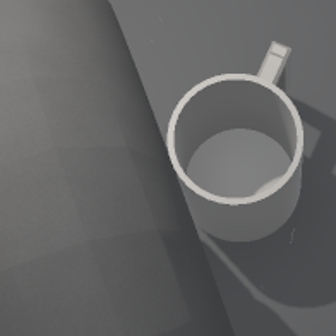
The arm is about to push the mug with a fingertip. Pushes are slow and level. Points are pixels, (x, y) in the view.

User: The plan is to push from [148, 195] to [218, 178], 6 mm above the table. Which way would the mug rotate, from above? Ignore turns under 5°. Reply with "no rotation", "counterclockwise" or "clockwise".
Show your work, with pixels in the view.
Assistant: In the view, it goes mostly right.
The center of mass is at [242, 155]. Projected to the push's height, it's at [244, 171].
The push's line passes through the center of mass.
Pushing right, through the center of mass, slides it with almost no turn.
Answer: no rotation
